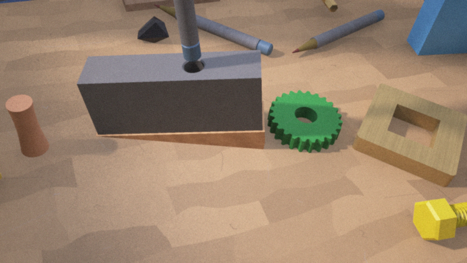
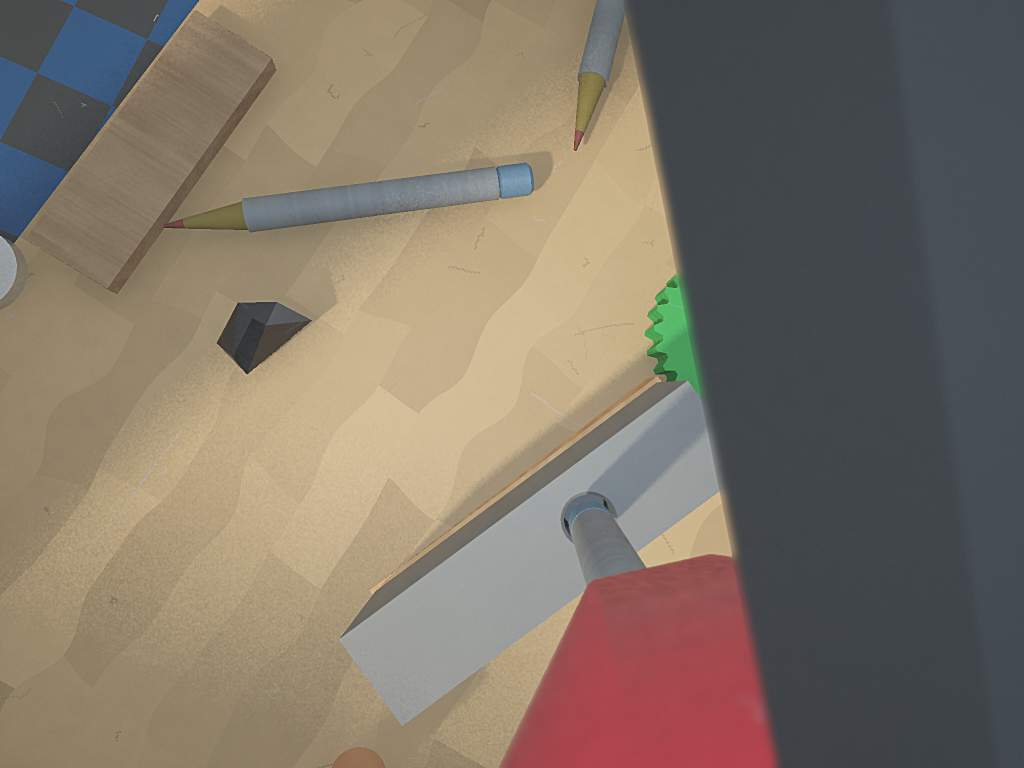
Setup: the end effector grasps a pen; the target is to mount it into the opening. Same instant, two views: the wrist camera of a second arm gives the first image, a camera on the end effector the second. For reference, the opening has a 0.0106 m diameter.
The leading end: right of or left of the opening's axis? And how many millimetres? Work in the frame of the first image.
Right, 0.1 mm
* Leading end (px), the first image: (192, 57)
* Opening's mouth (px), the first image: (193, 65)
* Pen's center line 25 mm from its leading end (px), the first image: (185, 13)
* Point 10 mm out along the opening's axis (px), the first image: (191, 49)
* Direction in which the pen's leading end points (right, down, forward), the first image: [0.06, 0.69, 0.72]
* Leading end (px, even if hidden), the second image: (590, 522)
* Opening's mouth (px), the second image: (589, 519)
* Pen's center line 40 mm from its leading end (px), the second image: (613, 571)
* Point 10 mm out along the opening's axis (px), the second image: (593, 528)
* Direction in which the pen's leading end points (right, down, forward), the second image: [0.02, 0.01, 1.00]
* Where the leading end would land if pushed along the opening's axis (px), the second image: (588, 518)
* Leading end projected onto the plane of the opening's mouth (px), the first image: (193, 65)
